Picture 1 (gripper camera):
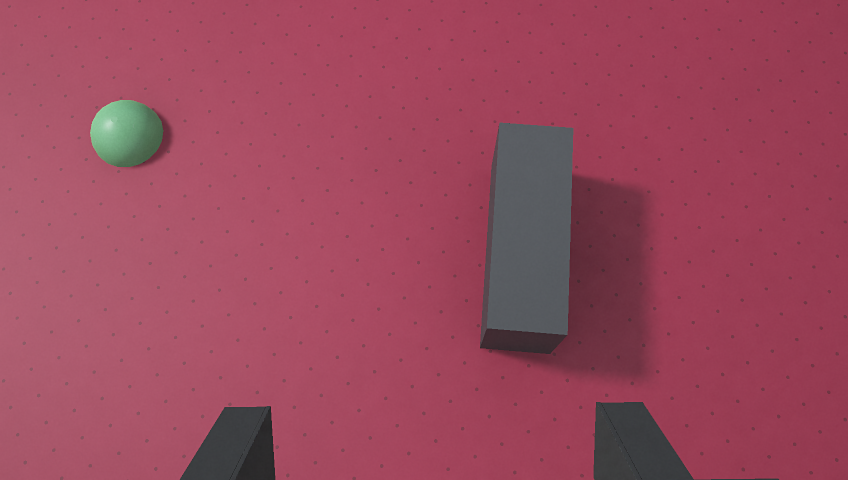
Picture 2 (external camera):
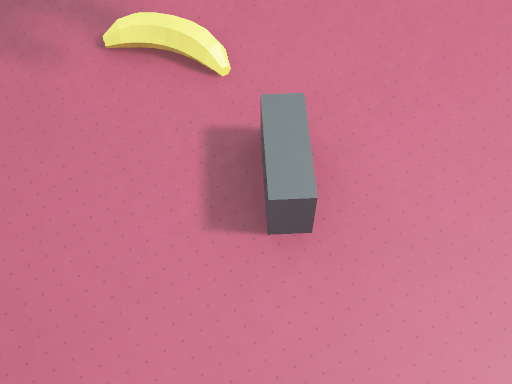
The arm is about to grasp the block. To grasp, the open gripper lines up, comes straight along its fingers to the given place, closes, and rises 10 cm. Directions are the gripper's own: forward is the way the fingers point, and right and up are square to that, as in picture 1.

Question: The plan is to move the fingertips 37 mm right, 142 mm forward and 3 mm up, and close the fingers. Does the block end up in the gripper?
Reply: Yes.

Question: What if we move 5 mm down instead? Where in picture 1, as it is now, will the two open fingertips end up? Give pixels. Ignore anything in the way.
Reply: (275, 468) and (593, 465)

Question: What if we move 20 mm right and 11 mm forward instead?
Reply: (381, 416) and (680, 413)

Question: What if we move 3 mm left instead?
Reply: (258, 444) and (578, 440)

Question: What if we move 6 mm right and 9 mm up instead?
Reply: (302, 399) and (627, 395)

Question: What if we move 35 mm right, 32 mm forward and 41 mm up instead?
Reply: (447, 203) and (725, 199)

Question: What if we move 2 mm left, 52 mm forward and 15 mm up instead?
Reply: (304, 294) and (545, 291)

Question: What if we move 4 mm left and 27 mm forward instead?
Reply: (280, 387) and (551, 384)
